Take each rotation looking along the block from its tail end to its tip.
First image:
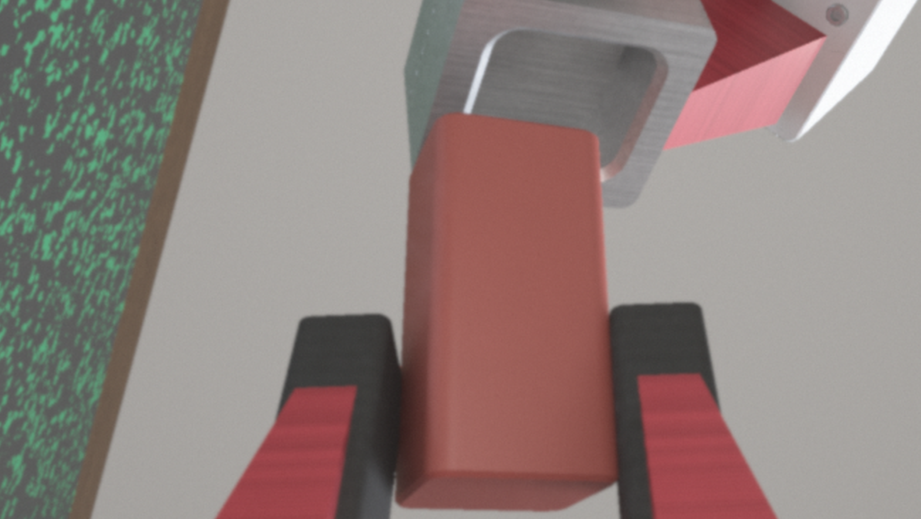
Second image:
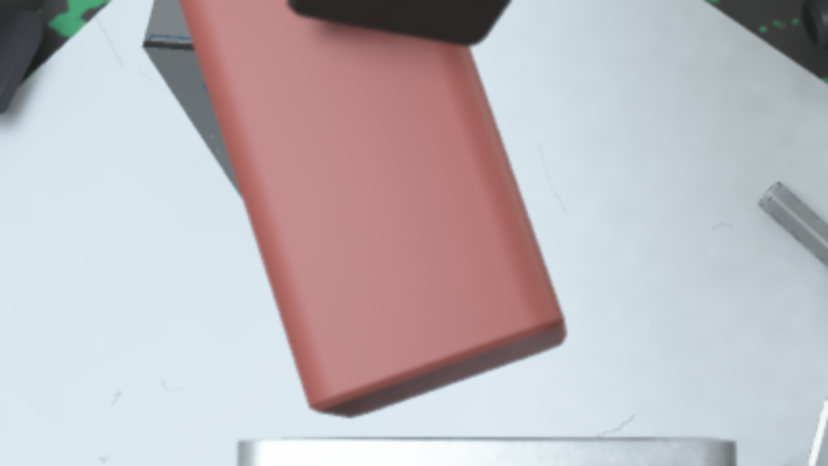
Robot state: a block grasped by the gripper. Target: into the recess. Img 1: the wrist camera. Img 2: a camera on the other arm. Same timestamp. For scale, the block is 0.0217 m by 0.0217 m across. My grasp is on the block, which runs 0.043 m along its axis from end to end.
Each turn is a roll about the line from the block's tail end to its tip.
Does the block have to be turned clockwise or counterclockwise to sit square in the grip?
counterclockwise
